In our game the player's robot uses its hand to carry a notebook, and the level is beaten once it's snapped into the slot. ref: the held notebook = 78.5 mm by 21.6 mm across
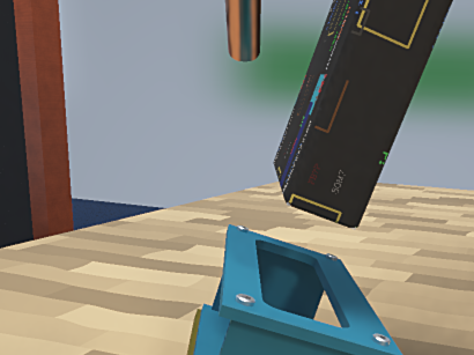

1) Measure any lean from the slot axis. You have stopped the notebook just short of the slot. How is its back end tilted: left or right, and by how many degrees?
Right, 2°

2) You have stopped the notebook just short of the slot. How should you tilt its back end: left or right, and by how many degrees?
Left, 2°

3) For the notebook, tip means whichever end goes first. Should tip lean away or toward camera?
toward

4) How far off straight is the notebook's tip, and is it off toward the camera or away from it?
2°, away from the camera

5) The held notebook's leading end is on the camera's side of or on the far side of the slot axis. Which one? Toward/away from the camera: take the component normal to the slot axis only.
Far side

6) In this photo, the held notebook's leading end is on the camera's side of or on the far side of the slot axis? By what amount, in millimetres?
Far side, 6.7 mm

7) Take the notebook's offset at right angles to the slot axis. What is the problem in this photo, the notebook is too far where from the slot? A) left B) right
A

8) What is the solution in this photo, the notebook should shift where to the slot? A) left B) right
B
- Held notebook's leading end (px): (308, 191)
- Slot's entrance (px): (294, 276)
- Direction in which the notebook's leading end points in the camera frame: [-0.37, 0.90, 0.25]
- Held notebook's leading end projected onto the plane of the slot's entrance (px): (282, 266)
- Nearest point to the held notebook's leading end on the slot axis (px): (321, 199)
